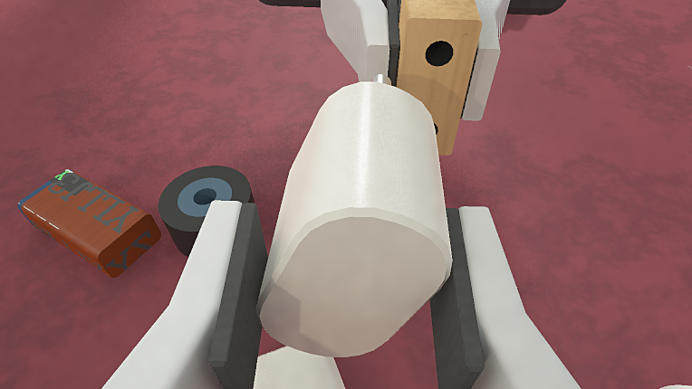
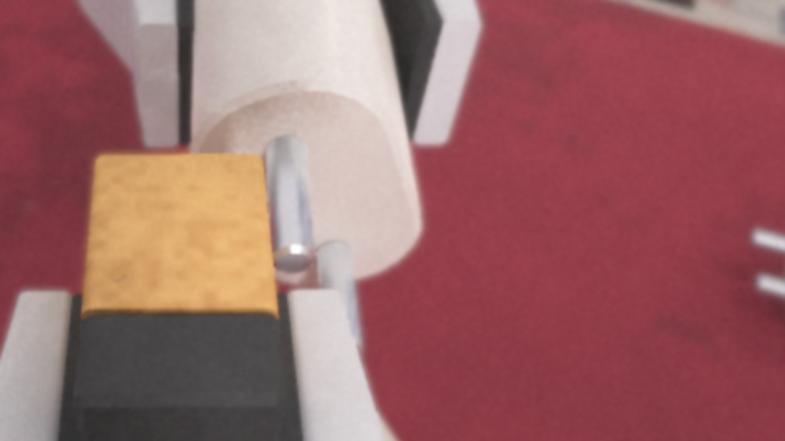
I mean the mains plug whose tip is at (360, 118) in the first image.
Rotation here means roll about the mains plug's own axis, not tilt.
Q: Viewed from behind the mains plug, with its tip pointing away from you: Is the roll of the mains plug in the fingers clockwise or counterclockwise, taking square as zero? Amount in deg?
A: 24° clockwise

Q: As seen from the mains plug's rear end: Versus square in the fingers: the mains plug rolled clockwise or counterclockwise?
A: Clockwise

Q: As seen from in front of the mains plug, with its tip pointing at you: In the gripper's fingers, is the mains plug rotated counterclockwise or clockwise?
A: Counterclockwise
